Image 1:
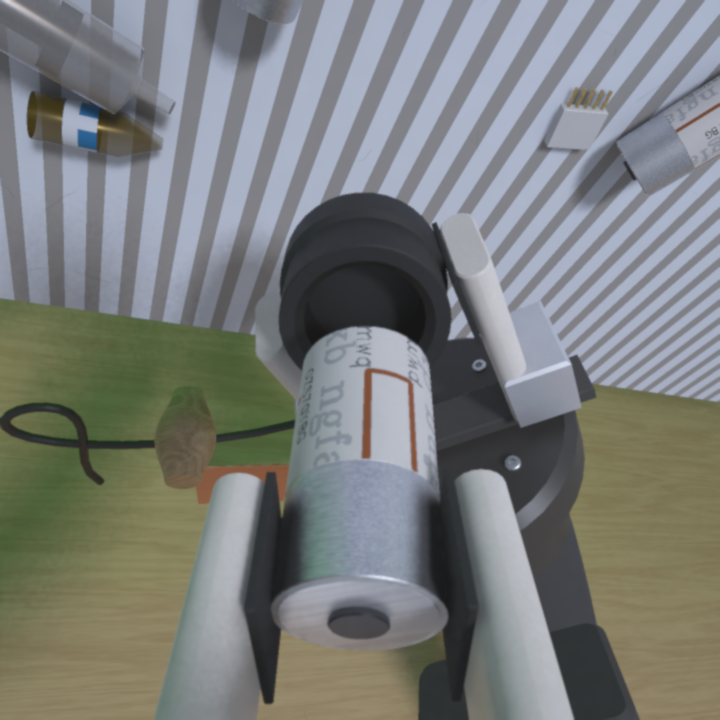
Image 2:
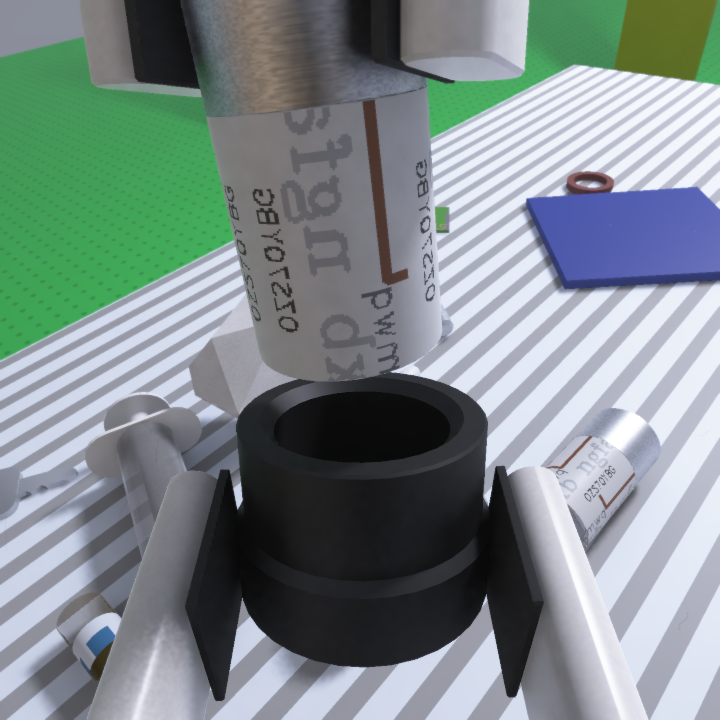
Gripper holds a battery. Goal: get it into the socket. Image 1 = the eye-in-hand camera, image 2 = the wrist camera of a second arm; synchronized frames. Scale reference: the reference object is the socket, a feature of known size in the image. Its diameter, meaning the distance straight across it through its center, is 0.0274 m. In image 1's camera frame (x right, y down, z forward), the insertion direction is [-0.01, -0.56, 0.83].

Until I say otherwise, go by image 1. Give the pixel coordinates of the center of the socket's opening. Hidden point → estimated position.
(365, 326)
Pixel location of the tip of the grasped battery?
(366, 373)
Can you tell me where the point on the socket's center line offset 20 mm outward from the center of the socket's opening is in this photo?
(366, 378)
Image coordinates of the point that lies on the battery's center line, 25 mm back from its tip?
(363, 474)
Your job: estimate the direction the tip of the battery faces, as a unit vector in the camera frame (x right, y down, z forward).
[0.03, -0.69, 0.72]
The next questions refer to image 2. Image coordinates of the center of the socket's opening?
(361, 412)
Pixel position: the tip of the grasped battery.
(350, 337)
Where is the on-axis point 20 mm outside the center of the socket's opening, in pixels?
(360, 285)
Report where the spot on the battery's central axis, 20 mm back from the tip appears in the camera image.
(330, 195)
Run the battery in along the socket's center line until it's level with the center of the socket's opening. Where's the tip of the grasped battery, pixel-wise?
(352, 421)
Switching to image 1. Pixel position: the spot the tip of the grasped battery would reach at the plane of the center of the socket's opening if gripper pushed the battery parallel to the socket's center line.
(364, 339)
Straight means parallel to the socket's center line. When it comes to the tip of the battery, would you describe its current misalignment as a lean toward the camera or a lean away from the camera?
Toward
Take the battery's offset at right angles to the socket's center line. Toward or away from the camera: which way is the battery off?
Away from the camera
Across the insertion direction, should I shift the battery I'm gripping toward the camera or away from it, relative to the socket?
I should shift it toward the camera.
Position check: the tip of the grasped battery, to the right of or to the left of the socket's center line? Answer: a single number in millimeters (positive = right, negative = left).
-0.1
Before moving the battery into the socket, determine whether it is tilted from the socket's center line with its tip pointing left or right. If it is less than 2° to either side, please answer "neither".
Right
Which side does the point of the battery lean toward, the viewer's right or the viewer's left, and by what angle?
The viewer's right, 2°
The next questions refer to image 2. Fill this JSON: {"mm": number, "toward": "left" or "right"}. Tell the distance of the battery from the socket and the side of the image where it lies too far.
{"mm": 1.5, "toward": "left"}
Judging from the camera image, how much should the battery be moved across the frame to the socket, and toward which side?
1.5 mm toward the right
